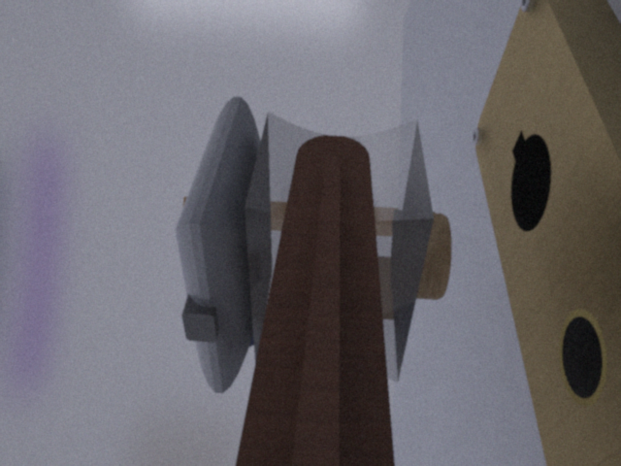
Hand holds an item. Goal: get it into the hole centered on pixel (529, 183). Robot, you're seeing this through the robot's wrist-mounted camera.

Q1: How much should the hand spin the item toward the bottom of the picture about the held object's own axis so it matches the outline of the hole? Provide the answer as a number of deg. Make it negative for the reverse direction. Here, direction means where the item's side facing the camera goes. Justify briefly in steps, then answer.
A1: Across its tip, its midline runs from (435, 284) to (450, 225)
Matched to the hole, that would run from (434, 279) to (450, 231)
So it's rolled about 11° toward the top of the picture
So: 11
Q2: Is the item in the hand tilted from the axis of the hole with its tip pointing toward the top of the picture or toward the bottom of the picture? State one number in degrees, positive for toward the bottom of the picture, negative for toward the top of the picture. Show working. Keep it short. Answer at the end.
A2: Tip at (442, 256)
50 mm back along its center line: (250, 245)
If it were straight, that would be at (249, 247)
The difference has a component of 1.1 px toward the top of the picture
At about 3.85 px/mm, that's 1.1 / 3.85 = 0.3 mm
Its rear end leans asin(0.3 / 50) = 0° that way
So: 0
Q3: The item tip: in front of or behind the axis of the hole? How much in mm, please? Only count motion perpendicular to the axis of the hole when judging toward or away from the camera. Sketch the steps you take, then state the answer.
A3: Tip at (442, 256), hole at (529, 183)
Gap along the axis ≈ 19.4 mm
Pushed straight in, it lands at (516, 260)
Its miss has a component of 8.0 px away from the viewer
Scale that way ≈ 1.56 px/mm
Offset = 8.0 / 1.56 = 5.1 mm
So: Behind, 5.1 mm
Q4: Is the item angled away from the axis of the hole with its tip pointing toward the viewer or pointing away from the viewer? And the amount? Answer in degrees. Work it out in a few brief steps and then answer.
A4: If it were straight, the item would be seen about 75° from end-on
It's seen about 78° from end-on
Its rear end leans 78 - 75 = 3° away from the viewer, so its tip points toward the viewer
So: Toward, 3°
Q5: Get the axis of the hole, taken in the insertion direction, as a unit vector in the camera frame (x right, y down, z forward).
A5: [1.00, 0.05, 0.03]
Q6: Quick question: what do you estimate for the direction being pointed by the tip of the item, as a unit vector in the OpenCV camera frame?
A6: [1.00, 0.06, -0.03]
